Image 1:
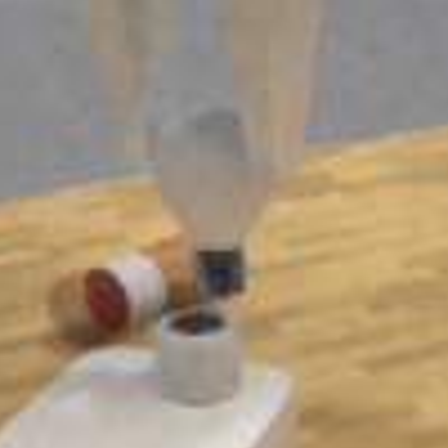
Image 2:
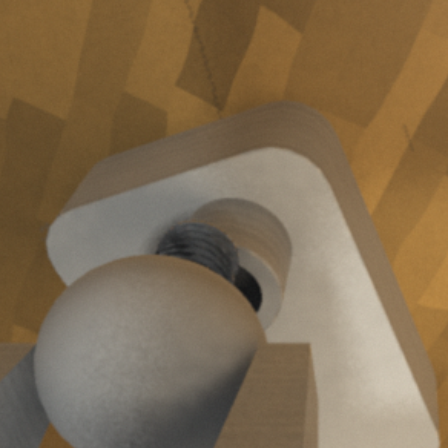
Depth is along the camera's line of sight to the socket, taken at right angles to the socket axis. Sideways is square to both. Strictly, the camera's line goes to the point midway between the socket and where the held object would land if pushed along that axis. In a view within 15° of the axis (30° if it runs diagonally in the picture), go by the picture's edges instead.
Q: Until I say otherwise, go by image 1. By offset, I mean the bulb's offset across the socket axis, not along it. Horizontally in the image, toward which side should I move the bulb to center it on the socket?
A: The left.
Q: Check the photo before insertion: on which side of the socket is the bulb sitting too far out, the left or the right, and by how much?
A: The right, 5 mm
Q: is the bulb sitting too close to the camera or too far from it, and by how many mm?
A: too far from the camera, 8 mm
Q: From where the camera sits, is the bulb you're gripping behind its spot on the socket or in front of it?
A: Behind
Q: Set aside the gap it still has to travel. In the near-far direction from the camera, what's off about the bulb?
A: It's too far from the camera.
